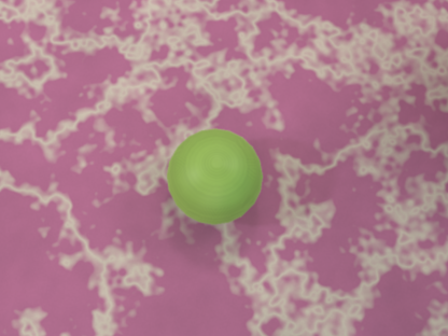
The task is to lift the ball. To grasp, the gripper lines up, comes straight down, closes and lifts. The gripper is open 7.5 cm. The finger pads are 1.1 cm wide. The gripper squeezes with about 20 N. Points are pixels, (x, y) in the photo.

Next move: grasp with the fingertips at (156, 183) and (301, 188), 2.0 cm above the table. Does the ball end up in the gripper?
Yes.
